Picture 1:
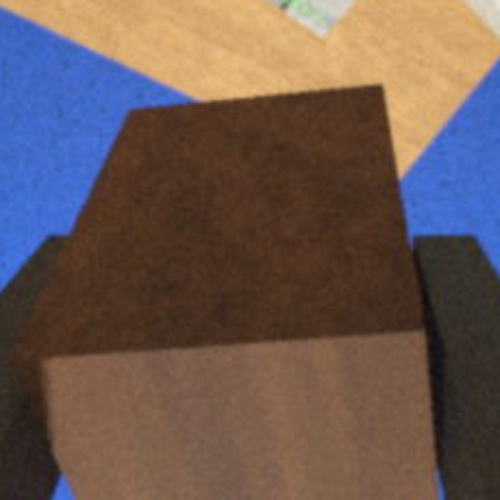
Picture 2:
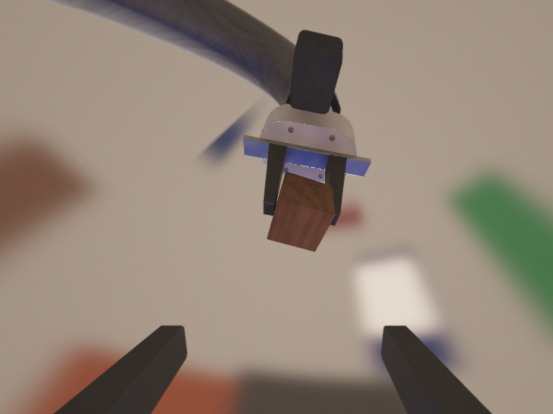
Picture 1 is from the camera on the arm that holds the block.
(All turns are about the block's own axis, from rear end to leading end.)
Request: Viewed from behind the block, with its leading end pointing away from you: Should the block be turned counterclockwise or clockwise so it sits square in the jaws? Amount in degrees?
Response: Clockwise, 8°
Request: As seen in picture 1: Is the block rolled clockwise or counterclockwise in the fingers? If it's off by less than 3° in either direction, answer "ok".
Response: Counterclockwise
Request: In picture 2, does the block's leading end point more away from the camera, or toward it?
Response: Toward
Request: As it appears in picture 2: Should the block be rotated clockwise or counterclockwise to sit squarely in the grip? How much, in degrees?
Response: Counterclockwise, 8°
